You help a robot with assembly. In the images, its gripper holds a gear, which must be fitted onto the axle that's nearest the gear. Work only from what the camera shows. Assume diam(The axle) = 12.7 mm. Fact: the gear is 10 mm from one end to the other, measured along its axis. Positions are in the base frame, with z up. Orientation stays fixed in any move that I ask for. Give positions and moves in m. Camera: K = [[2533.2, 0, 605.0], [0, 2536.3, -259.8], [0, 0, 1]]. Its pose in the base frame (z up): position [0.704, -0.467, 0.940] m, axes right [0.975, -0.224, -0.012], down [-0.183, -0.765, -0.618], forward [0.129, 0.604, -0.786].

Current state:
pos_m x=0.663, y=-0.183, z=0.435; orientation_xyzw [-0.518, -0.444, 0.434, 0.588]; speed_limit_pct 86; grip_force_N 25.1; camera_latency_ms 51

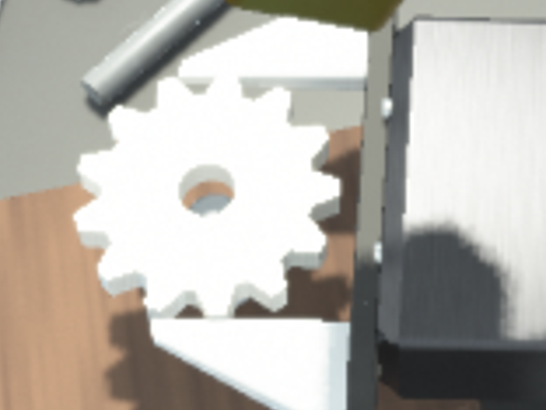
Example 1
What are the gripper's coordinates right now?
x=0.663, y=-0.183, z=0.435
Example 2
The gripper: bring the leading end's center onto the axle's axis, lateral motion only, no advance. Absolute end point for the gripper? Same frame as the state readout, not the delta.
x=0.663, y=-0.183, z=0.435
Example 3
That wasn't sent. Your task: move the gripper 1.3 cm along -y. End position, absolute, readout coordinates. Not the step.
x=0.663, y=-0.196, z=0.435
